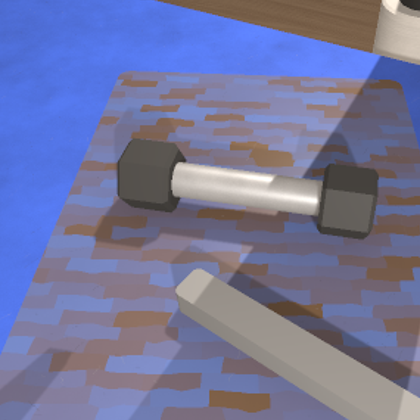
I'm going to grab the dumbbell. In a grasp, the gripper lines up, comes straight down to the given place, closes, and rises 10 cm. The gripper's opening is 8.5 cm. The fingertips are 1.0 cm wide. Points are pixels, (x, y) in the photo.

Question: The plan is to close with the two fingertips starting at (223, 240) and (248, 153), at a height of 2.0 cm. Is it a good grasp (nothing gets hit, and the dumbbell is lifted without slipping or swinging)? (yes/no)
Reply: yes
